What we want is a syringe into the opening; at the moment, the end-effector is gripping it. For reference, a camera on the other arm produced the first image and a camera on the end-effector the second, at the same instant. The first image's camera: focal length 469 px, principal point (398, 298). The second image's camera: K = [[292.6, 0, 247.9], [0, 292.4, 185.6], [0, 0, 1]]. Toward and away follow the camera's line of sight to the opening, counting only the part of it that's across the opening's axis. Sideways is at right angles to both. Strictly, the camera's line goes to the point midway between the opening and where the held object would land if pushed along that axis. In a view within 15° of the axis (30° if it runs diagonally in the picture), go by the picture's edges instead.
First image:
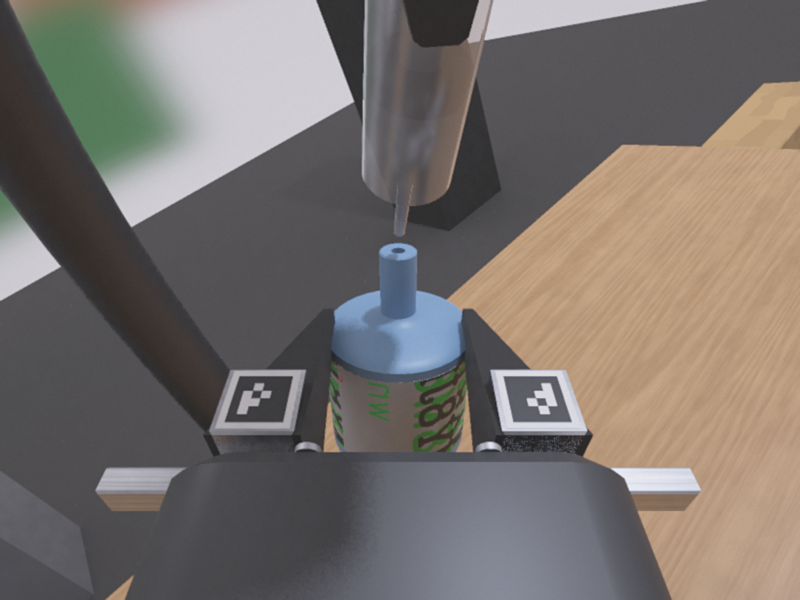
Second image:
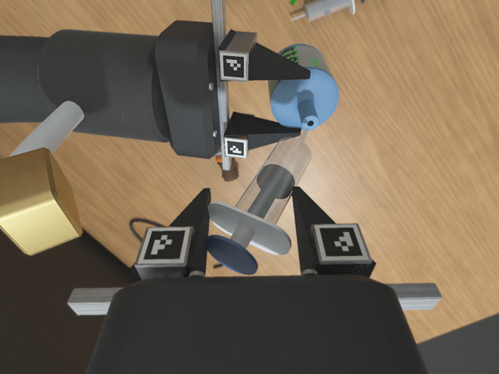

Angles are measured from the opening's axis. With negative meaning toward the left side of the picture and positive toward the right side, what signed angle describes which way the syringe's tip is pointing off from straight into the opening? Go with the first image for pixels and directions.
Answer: -4.6°
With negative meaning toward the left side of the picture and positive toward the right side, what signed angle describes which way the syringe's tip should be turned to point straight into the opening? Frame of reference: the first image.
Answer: +4.6°
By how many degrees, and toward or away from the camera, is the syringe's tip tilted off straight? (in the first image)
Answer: 27.9 degrees, away from the camera.
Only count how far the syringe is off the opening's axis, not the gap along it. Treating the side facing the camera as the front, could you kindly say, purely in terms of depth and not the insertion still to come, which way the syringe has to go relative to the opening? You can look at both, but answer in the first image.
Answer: Toward the back
